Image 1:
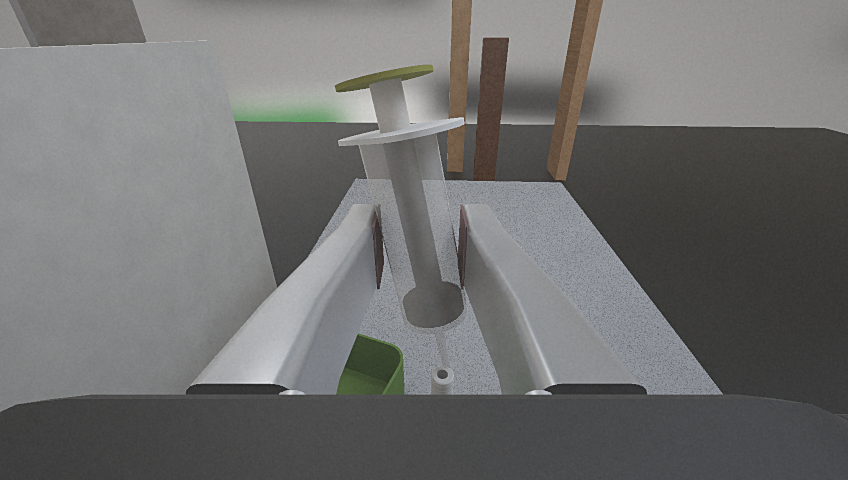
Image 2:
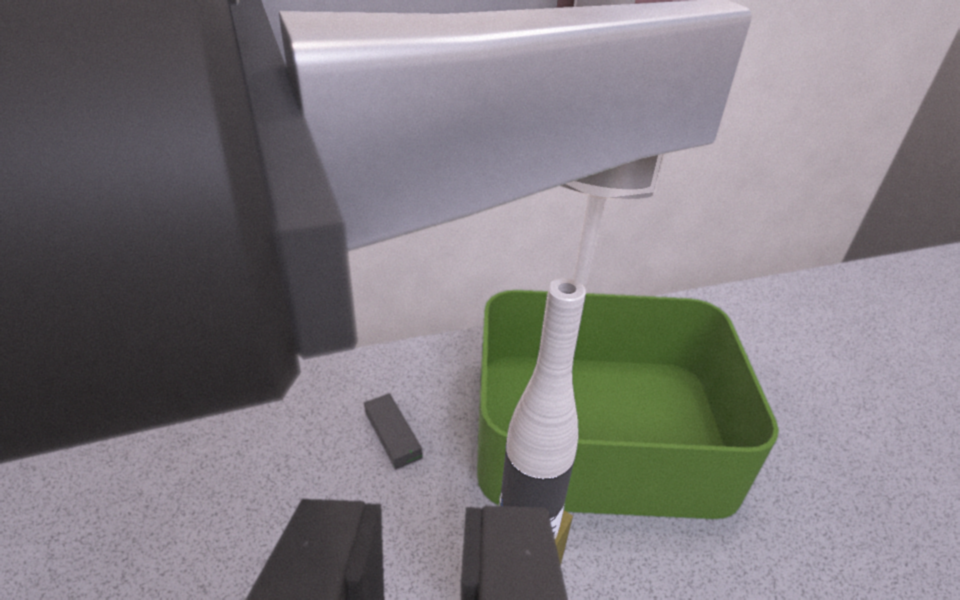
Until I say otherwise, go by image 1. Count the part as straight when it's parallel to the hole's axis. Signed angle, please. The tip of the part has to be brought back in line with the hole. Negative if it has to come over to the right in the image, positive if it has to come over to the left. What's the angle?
12°
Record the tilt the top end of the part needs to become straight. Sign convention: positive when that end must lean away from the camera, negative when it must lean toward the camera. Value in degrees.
-8°
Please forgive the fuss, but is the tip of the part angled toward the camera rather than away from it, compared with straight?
Yes
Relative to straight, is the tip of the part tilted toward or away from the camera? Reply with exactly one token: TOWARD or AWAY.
TOWARD
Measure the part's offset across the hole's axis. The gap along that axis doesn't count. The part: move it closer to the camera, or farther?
Closer
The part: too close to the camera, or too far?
Too far
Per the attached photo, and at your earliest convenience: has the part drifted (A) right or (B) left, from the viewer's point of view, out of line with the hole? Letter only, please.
A
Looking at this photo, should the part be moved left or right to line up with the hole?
It should be moved left.
